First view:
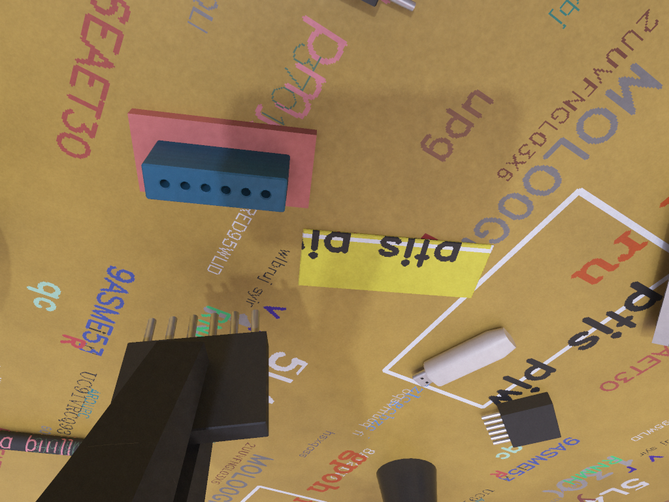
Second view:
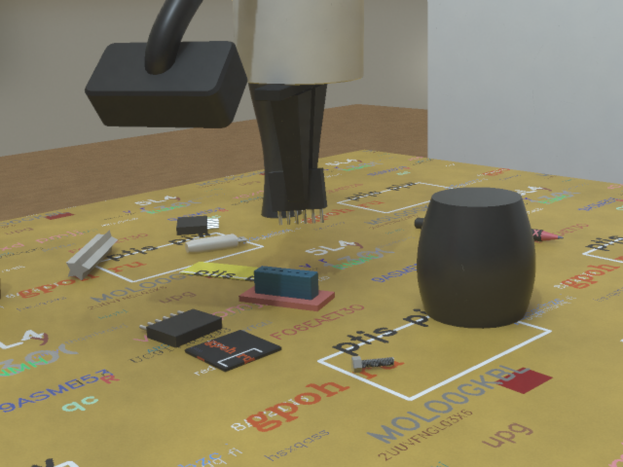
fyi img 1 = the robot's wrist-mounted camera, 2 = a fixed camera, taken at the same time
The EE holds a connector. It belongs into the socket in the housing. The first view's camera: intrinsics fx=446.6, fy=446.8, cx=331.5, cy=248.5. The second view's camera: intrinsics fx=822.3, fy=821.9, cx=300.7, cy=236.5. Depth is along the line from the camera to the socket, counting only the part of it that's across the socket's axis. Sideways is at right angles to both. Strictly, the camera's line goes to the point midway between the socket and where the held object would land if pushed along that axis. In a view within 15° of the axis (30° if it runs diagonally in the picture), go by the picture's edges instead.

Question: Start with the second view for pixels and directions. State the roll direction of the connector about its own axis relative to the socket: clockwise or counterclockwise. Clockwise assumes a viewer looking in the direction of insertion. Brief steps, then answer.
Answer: Across its leading end, its midline runs from (279,224) to (323,222)
Matched to the socket, that would run from (281,224) to (322,223)
So it's rolled about 8° counterclockwise
Answer: Counterclockwise
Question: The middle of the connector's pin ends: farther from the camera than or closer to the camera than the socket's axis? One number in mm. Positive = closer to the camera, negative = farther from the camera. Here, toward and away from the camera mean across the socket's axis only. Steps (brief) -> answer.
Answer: The second view: leading end at (301,223), socket at (285,271)
The first view: leading end at (204,316), socket at (215,189)
Let g be the gap along the axis, d the offset away from the second view's camera, and s the offset to the right in the second view
s ≈ 10.3 mm
In the second view it looks 26.8 mm out along the axis: 0.95 g + 0.31 d = 26.8
In the first view it looks 8.0 mm across the axis (right is positive): 0.71 d - 0.71 s = 8.0
Solving: g = 21.2 mm, d = 21.6 mm
Answer: -21.6
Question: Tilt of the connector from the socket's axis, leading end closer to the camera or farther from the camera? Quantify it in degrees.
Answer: 5 deg closer
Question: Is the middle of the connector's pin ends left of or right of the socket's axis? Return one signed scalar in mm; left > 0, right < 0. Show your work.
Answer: Leading end at (301,223), socket at (285,271)
Gap along the axis ≈ 21.3 mm
Pushed straight in, it lands at (303,258)
Its miss has a component of 18.1 px right
Scale that way ≈ 1.75 px/mm
Offset = 18.1 / 1.75 = 10.3 mm
Answer: -10.3
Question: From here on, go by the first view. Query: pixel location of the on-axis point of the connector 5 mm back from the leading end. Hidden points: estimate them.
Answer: (202,332)
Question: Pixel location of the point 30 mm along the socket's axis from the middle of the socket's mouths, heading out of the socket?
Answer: (187,267)
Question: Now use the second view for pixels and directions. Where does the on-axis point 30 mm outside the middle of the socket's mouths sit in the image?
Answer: (282,219)
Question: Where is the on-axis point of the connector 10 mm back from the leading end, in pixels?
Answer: (299,206)
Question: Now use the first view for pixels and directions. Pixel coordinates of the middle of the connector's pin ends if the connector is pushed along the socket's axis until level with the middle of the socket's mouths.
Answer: (220,261)
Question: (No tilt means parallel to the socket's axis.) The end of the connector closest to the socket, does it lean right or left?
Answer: It leans left.
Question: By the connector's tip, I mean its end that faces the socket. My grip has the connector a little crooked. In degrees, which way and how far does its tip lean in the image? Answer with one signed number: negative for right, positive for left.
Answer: 6°
